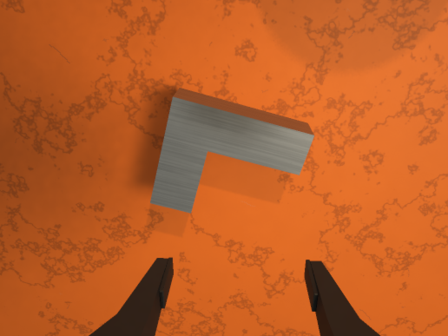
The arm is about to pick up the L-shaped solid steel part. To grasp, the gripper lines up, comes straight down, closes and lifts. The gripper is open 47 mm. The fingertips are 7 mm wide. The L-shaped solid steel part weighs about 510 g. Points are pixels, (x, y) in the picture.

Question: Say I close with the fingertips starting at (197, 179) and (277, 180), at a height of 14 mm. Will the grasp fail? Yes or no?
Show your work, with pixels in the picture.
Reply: Way in: a finger hits the L-shaped solid steel part at (194, 190).
Answer: Yes
